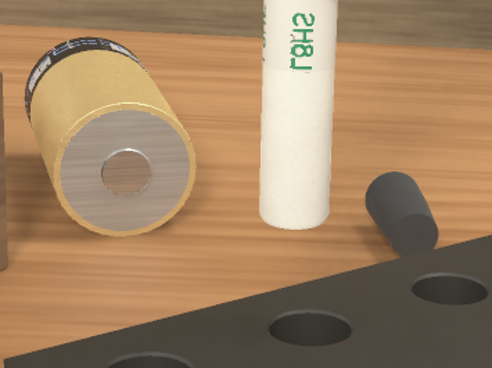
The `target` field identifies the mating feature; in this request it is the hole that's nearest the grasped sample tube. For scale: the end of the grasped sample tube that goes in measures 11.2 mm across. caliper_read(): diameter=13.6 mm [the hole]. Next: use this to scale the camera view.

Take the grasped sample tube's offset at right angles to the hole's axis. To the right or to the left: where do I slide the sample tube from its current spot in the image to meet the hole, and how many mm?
To the right, 3.3 mm
